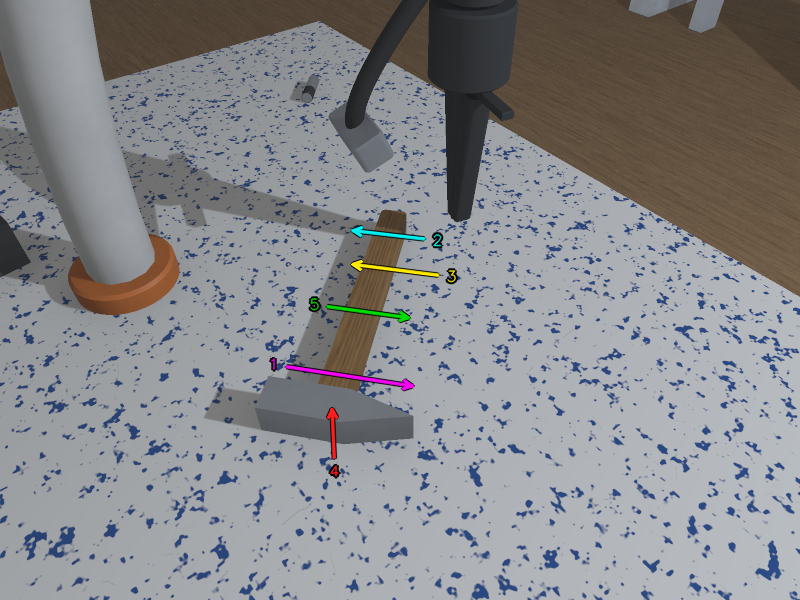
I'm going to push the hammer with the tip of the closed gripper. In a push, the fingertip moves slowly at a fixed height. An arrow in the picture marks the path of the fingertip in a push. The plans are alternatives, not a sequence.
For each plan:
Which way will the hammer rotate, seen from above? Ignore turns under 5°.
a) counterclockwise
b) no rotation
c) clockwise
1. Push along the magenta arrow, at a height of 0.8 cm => c
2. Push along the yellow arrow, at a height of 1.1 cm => a
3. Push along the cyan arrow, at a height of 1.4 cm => a
